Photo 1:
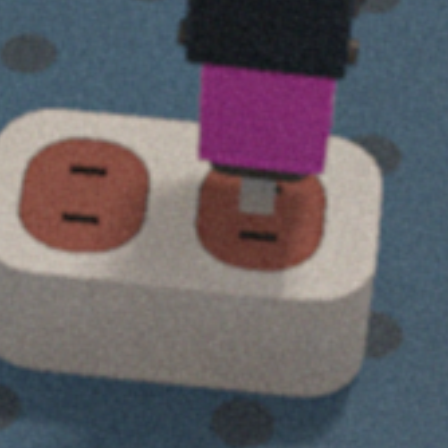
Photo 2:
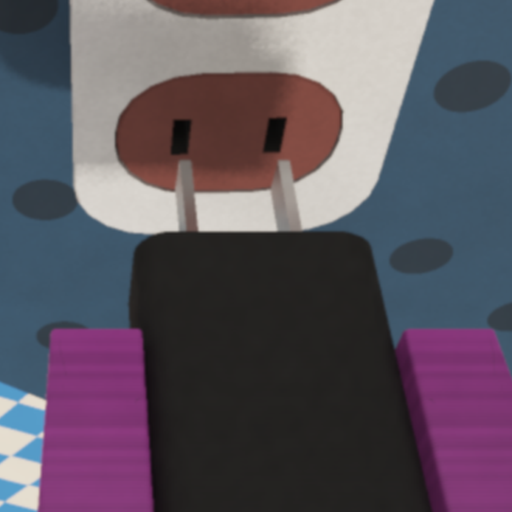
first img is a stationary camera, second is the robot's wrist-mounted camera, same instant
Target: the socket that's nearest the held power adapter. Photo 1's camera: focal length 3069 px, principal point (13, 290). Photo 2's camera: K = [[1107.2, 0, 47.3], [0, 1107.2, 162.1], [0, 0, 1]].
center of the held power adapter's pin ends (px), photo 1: (259, 187)
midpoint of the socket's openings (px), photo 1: (261, 211)
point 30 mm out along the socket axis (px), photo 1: (271, 100)
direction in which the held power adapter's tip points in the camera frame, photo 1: [0.00, 0.66, 0.75]
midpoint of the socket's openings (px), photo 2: (227, 136)
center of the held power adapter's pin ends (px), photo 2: (231, 173)
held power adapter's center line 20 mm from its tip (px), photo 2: (248, 302)
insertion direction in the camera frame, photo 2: [0.00, -0.77, 0.64]
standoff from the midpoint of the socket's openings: 7.0 mm
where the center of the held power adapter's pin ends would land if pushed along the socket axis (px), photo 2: (225, 133)
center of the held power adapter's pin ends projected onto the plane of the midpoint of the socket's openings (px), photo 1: (257, 212)

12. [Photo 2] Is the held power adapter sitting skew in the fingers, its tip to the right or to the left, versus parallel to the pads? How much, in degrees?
0°

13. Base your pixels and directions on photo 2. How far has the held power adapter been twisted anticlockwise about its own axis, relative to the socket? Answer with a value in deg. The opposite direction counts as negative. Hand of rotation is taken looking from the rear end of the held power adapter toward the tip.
-2

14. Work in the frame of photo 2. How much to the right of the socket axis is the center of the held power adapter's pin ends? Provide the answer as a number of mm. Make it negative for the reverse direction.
-0.2

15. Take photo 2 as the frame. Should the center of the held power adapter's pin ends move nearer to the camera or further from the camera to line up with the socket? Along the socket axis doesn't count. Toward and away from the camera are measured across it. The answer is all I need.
further

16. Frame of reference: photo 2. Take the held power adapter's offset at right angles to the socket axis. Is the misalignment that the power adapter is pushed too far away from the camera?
No
